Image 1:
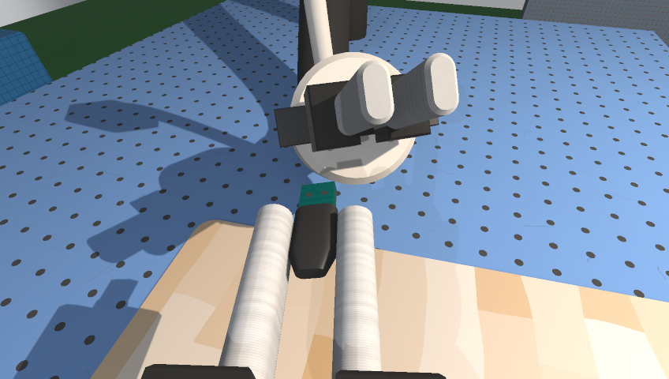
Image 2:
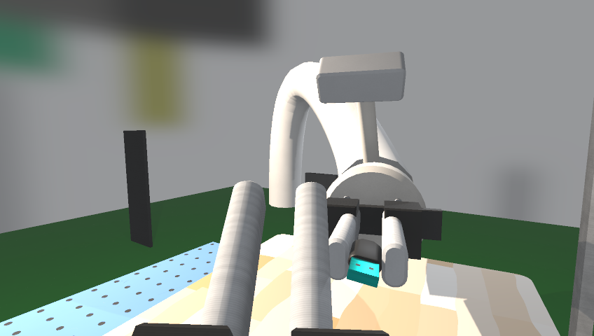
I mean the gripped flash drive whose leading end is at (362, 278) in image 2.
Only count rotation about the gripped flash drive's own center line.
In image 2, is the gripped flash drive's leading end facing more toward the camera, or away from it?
Toward
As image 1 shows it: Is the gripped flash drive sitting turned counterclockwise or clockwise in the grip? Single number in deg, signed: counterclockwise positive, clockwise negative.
10.2
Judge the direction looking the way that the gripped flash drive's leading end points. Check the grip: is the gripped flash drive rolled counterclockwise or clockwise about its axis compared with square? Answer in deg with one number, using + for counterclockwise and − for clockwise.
10.2
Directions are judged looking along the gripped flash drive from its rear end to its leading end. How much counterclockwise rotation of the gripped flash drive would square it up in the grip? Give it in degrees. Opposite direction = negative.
-10.2
